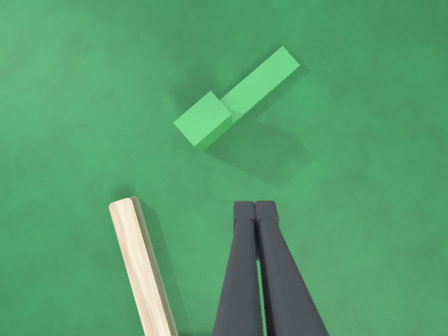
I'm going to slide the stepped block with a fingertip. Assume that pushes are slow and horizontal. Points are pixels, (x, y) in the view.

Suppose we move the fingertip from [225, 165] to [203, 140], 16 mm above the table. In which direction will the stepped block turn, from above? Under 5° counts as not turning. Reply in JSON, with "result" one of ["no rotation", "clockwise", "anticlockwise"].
{"result": "clockwise"}
